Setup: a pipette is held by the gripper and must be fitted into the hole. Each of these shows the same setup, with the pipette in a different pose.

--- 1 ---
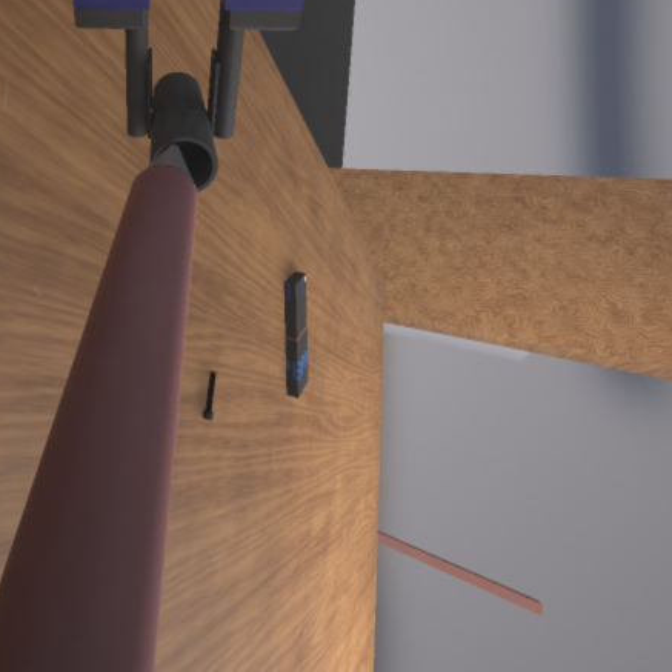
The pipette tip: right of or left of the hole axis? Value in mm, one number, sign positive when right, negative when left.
-2.0

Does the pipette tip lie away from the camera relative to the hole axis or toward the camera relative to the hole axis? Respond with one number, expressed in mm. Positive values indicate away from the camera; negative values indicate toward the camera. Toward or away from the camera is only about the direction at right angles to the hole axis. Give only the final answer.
-4.8

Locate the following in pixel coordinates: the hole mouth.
(184, 166)

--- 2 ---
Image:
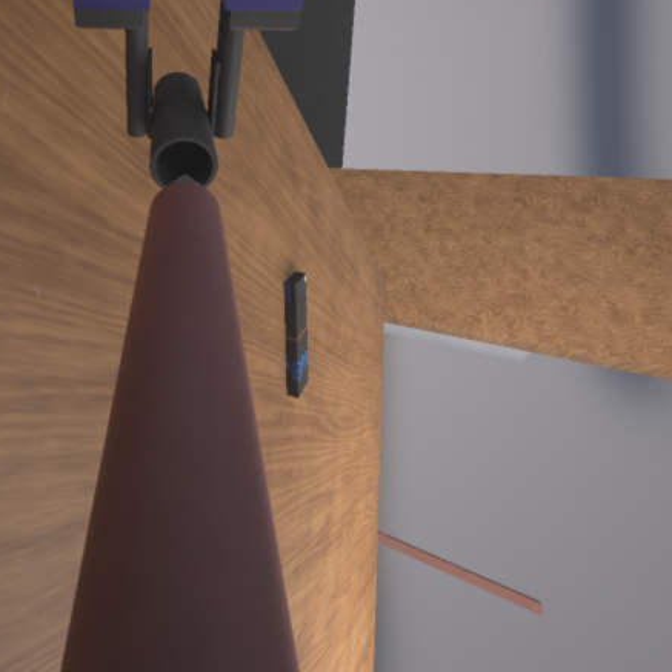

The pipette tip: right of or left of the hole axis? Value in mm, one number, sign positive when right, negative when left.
0.0

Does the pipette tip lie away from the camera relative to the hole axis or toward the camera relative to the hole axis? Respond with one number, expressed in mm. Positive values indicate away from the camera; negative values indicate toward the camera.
0.0

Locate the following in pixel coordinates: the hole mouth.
(184, 166)

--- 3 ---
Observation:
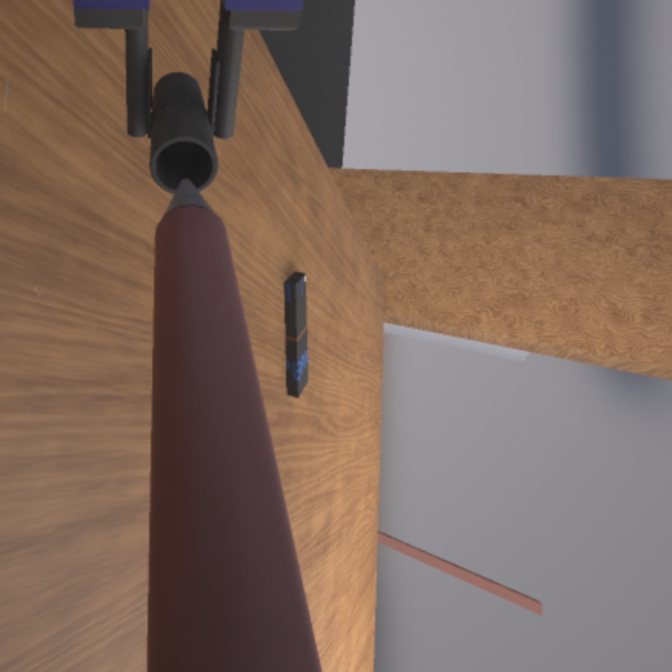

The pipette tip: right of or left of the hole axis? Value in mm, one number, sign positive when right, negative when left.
0.0

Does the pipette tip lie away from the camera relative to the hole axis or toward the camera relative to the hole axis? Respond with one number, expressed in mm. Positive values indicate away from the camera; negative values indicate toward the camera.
0.0

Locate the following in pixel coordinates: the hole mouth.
(184, 166)

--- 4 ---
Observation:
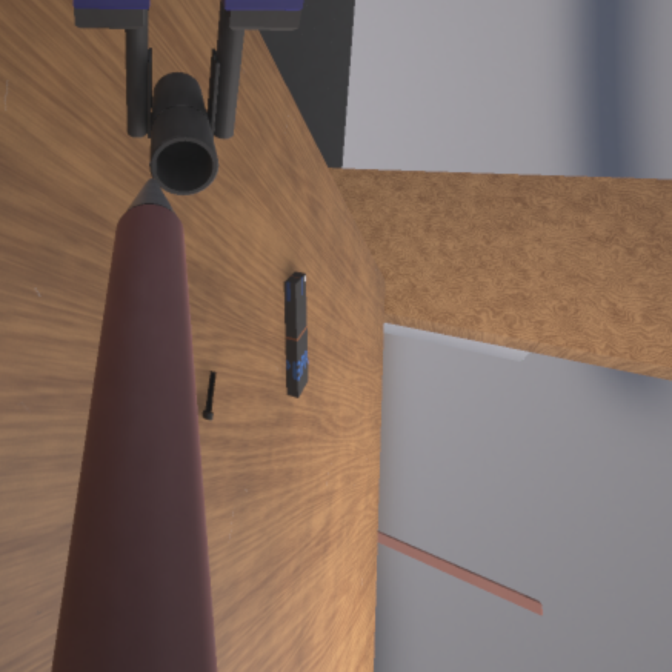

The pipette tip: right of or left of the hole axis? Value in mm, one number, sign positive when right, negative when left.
-7.4

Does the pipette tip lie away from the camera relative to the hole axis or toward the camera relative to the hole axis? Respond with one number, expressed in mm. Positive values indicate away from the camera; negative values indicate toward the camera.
2.0

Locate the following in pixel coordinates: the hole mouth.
(184, 166)

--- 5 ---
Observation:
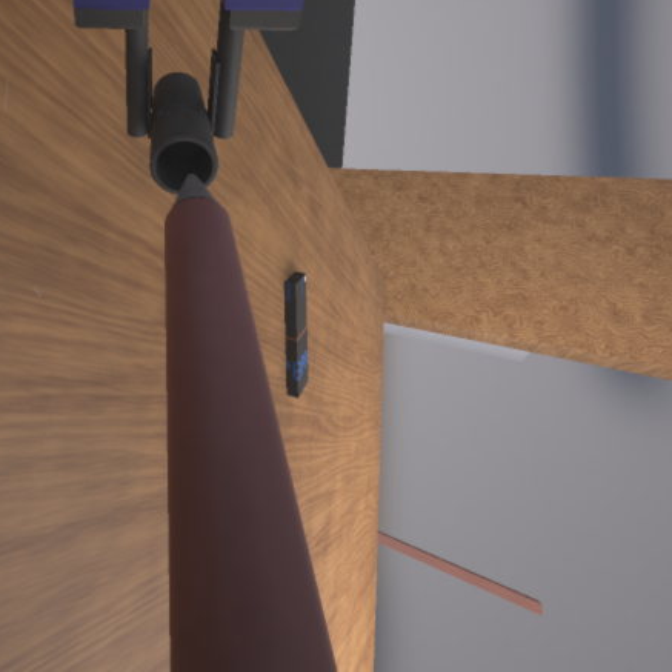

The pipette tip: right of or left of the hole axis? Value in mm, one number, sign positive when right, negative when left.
1.4

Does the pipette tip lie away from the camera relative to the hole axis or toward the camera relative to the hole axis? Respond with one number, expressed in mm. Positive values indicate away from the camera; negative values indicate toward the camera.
2.7

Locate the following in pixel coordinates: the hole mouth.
(184, 166)

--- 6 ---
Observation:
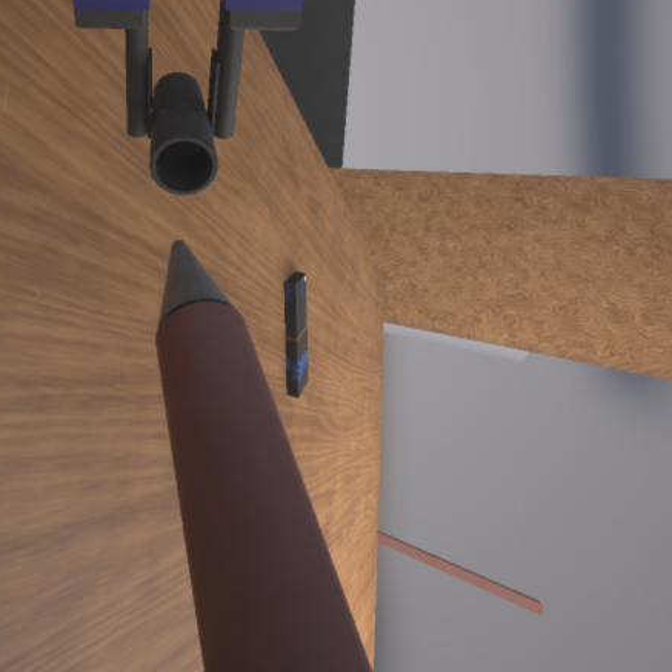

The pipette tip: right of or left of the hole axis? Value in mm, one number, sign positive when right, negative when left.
-2.3

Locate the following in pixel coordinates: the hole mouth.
(184, 166)
